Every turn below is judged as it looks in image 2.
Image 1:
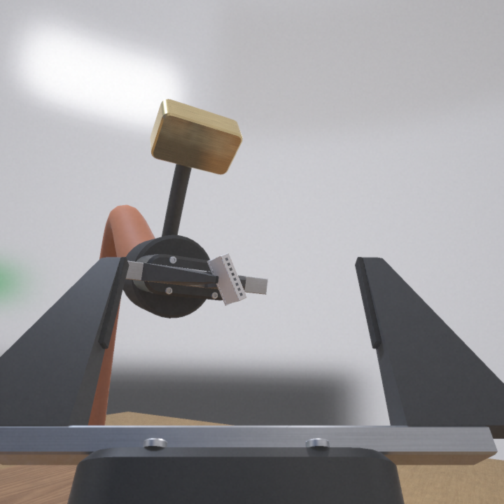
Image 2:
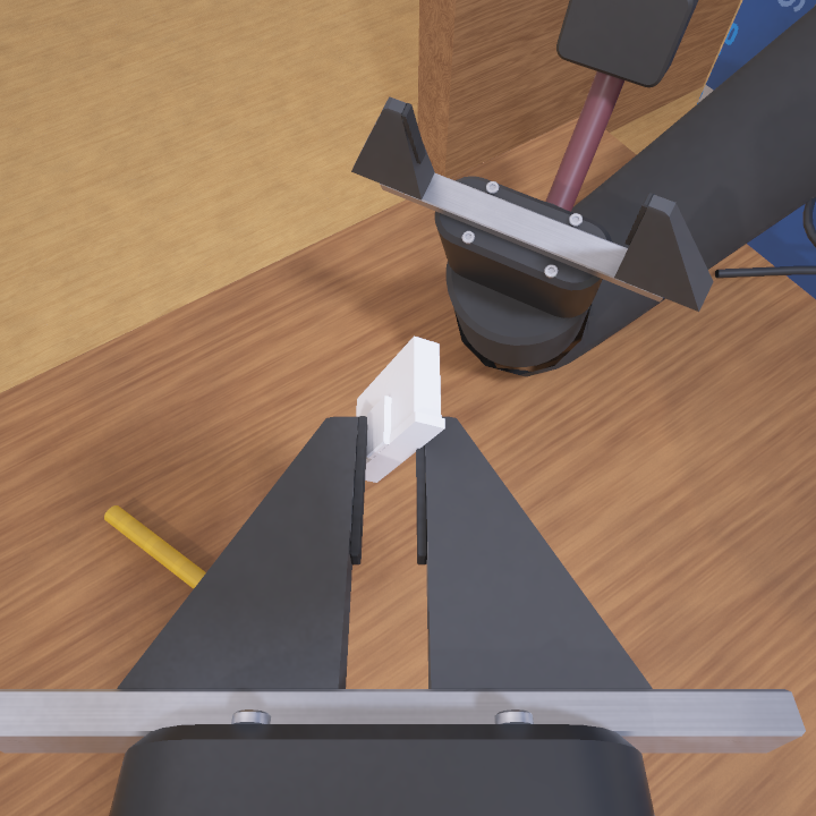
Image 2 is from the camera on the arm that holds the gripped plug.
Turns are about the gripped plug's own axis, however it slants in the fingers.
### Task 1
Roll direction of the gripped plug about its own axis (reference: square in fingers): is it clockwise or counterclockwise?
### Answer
Clockwise
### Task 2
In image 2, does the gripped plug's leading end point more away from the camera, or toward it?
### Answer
Away
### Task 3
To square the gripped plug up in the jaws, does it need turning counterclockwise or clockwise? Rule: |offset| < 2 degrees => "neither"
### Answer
Counterclockwise
